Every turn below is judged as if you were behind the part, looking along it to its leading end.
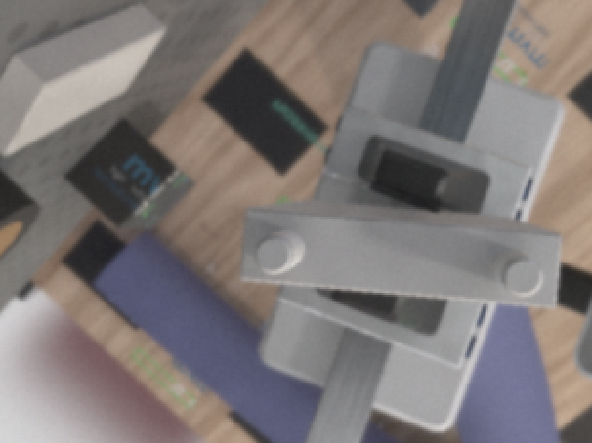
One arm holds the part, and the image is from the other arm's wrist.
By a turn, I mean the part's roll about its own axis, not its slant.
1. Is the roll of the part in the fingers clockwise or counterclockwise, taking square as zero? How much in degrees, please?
15° clockwise
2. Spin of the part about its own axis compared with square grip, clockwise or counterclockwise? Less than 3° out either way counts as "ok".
Clockwise
